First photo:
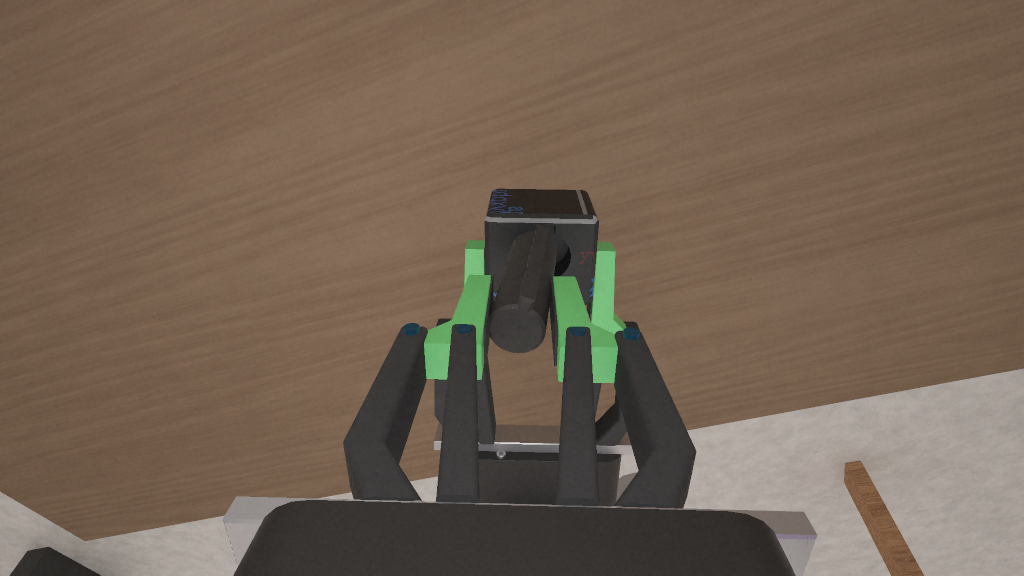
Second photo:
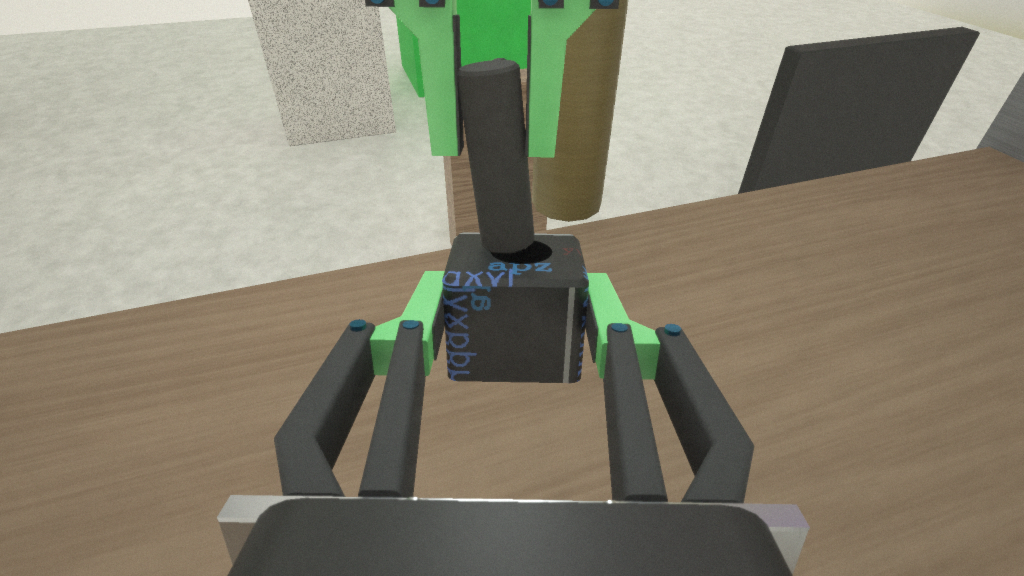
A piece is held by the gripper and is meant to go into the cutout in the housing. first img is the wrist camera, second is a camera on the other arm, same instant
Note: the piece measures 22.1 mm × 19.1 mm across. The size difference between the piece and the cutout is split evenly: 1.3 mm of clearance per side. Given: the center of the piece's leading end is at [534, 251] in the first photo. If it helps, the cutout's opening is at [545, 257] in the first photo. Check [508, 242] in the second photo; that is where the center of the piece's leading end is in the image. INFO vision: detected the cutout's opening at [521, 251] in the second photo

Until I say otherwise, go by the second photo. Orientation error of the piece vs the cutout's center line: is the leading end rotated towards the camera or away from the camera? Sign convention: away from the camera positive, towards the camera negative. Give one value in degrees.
+4

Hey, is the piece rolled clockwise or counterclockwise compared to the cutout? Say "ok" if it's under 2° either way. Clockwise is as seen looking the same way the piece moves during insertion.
clockwise

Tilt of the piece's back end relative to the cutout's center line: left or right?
left

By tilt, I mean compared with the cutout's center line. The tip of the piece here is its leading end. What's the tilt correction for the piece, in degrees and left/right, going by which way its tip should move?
6° left

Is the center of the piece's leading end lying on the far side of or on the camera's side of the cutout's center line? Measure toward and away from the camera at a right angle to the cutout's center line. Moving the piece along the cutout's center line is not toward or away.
far side

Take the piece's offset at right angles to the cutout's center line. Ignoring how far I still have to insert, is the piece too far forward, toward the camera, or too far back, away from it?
It's too far back.
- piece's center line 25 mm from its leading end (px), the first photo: [527, 280]
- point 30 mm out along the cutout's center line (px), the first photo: [547, 288]
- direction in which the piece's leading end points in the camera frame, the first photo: [0.13, -0.49, 0.86]
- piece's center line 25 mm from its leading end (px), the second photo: [500, 175]
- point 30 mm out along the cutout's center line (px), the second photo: [523, 166]
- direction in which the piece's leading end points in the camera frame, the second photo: [0.10, 0.84, 0.53]
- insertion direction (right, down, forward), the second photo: [-0.01, 0.88, 0.47]
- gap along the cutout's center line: 2 mm
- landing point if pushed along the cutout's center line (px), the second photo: [508, 247]
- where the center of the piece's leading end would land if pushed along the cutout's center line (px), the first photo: [534, 249]

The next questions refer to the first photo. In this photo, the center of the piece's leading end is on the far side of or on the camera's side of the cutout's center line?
camera's side

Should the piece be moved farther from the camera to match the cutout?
Yes
